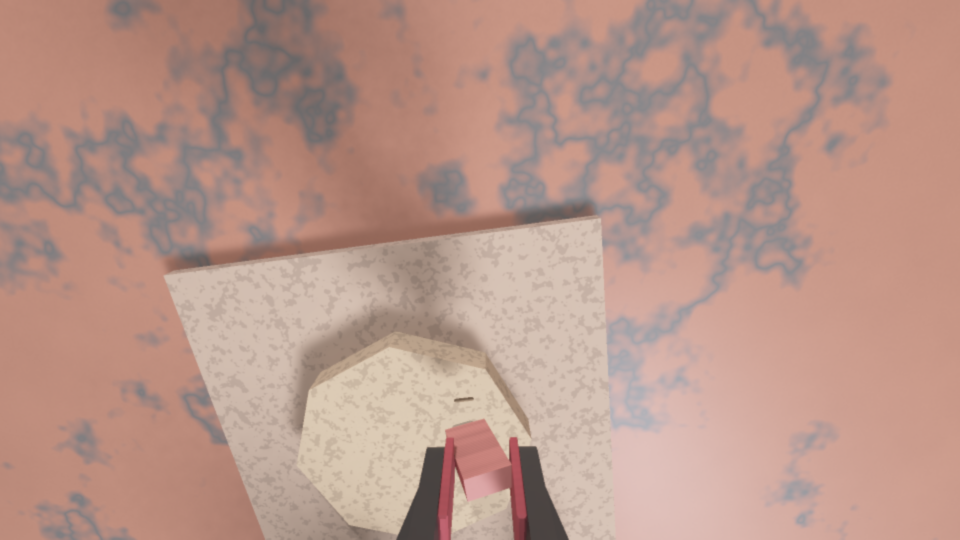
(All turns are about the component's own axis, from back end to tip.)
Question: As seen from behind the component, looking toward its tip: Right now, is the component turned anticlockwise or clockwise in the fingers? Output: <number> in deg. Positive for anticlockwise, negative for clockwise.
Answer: 9

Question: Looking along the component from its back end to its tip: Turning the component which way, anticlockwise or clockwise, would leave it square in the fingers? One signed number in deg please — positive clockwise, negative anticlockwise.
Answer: 9
